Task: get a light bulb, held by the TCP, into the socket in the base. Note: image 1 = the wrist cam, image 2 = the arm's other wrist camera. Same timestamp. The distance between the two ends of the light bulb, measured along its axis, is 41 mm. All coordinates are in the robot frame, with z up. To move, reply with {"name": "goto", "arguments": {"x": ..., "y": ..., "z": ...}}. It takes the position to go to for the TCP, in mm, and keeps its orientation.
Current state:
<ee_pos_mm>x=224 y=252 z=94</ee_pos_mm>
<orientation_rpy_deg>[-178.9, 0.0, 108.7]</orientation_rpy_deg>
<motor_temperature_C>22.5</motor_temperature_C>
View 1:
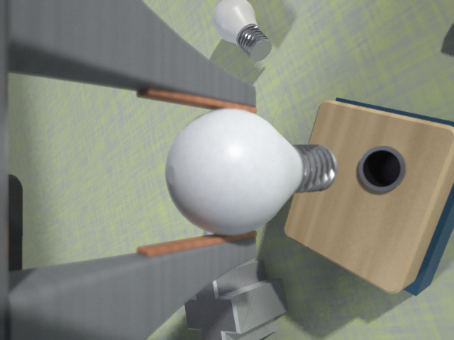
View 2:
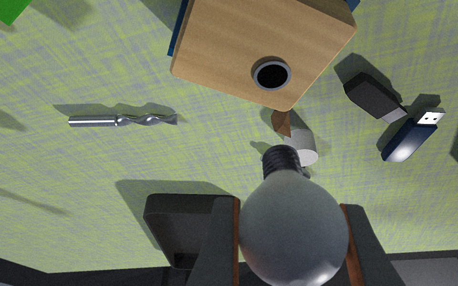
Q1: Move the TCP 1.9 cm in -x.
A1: {"name": "goto", "arguments": {"x": 205, "y": 252, "z": 94}}

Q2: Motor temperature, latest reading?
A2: 22.5 C

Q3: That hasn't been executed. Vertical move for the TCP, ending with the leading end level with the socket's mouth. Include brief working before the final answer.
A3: Now at x=224 y=252 z=94
Move by x=0 y=0 z=-40
x: 224 + 0 = 224
y: 252 + 0 = 252
z: 94 - 40 = 54
So: {"name": "goto", "arguments": {"x": 224, "y": 252, "z": 54}}
